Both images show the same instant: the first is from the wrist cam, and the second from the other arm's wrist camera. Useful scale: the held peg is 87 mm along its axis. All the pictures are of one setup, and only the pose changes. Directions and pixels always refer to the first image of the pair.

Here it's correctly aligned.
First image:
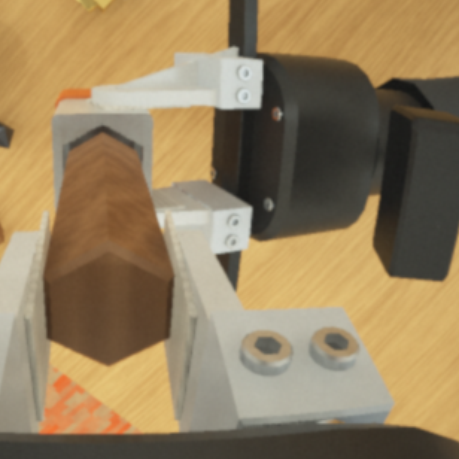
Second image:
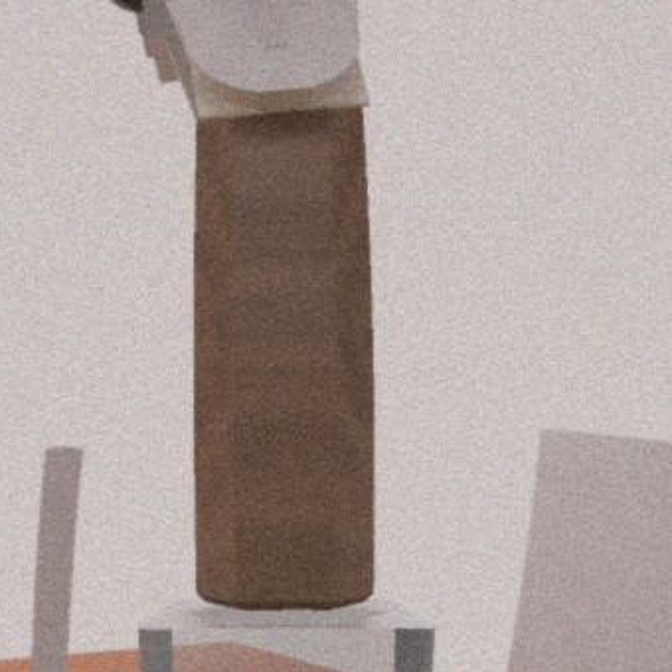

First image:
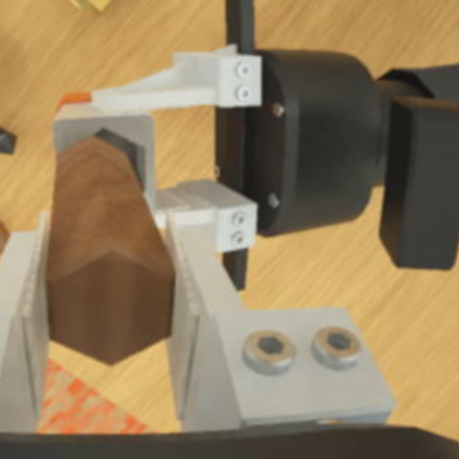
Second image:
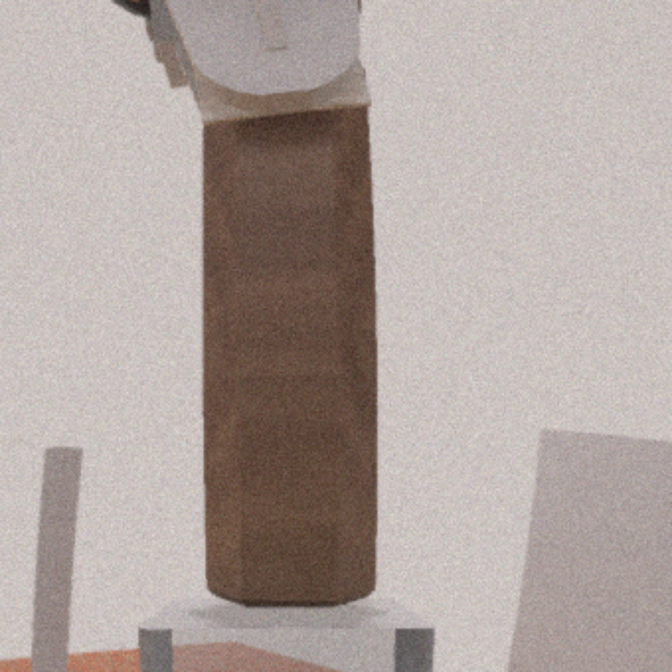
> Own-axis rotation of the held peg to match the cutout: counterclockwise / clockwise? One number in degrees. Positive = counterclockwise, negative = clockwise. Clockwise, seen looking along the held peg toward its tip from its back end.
+3

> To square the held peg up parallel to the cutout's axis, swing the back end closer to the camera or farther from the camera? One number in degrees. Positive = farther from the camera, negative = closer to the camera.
0

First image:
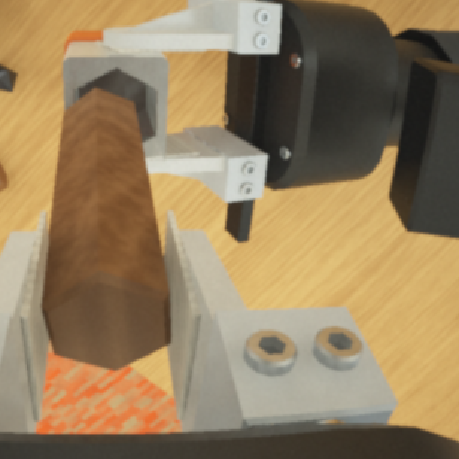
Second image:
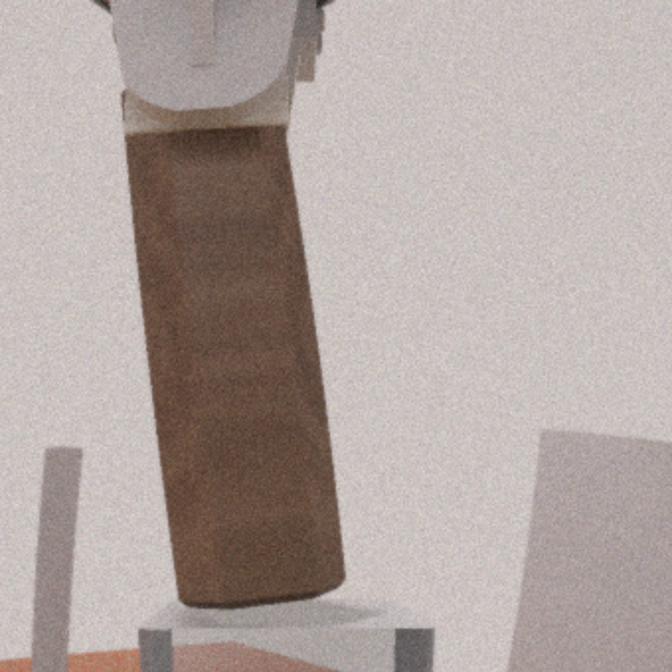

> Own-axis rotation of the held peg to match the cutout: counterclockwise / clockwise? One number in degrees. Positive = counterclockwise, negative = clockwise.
-7

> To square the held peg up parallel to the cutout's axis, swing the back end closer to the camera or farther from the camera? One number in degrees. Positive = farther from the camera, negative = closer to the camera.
-6

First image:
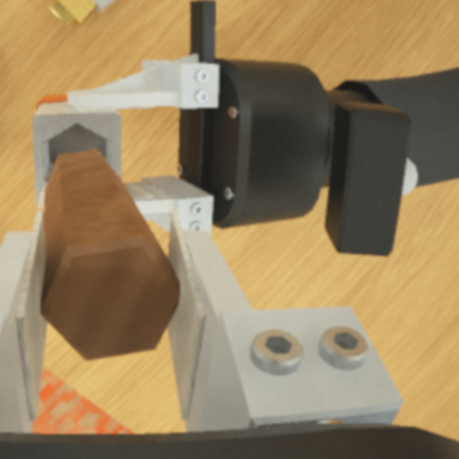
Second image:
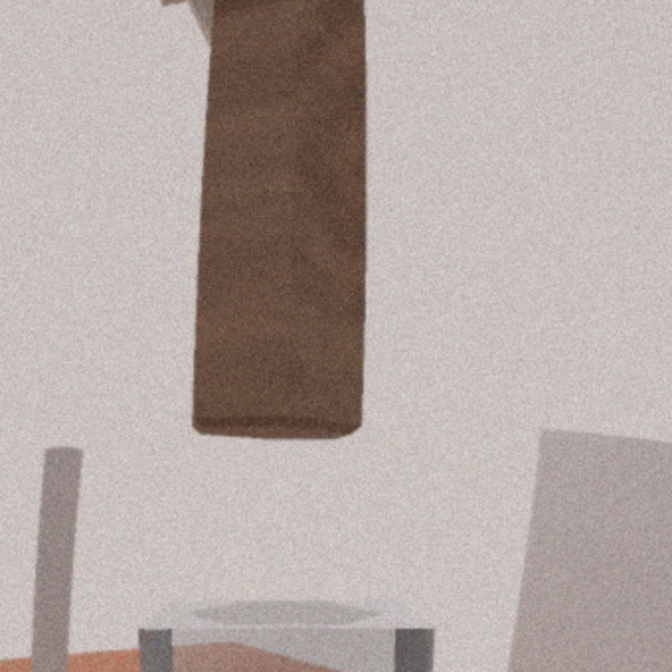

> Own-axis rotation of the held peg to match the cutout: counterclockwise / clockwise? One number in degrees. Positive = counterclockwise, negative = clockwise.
+23

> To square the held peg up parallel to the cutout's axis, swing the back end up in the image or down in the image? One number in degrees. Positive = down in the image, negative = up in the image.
+2
